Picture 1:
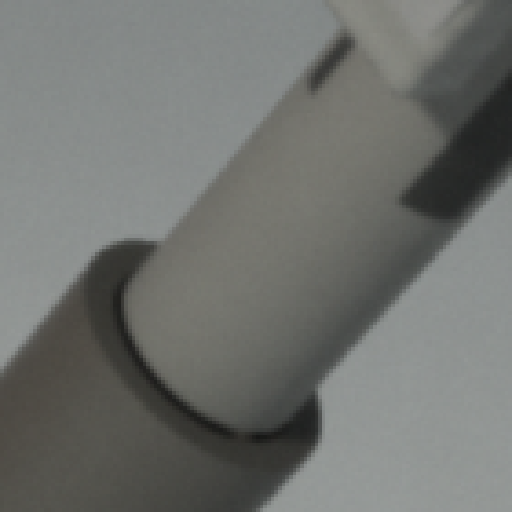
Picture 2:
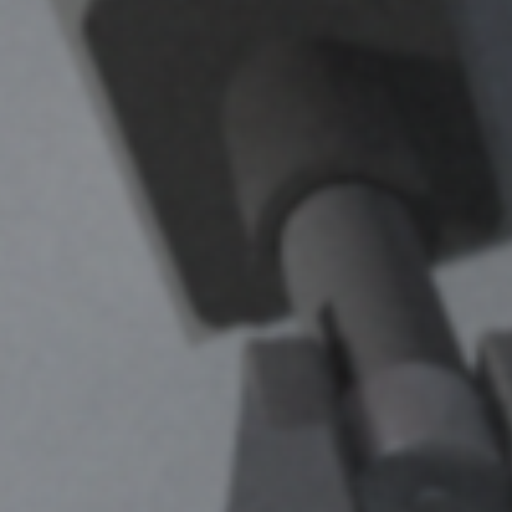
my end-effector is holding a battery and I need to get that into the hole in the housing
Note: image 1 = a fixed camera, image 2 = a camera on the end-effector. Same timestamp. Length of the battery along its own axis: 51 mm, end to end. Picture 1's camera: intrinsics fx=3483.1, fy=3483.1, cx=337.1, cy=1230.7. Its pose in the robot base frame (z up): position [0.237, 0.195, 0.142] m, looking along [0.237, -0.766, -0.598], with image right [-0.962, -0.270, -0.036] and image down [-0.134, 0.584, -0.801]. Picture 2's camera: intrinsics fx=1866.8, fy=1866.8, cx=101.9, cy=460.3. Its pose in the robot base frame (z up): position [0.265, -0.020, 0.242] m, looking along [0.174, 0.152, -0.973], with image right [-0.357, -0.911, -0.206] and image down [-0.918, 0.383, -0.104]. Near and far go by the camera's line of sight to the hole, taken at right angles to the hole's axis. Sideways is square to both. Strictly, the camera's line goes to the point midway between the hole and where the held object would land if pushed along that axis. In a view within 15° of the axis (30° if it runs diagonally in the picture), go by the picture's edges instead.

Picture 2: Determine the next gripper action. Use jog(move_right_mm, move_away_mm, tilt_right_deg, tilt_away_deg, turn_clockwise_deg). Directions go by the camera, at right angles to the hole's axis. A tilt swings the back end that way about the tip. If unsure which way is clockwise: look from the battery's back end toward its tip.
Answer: jog(-0.1, 0.0, 0, 0, 0)
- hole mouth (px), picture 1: (205, 354)
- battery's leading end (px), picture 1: (207, 352)
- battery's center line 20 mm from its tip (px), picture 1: (379, 154)
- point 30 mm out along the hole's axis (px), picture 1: (472, 49)
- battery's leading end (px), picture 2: (347, 243)
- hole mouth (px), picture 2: (346, 242)
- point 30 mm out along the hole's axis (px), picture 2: (392, 386)
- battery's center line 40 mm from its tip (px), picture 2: (410, 445)
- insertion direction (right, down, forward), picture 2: [-0.03, -0.54, 0.84]
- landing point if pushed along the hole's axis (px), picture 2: (346, 242)
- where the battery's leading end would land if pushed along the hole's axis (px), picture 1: (206, 354)
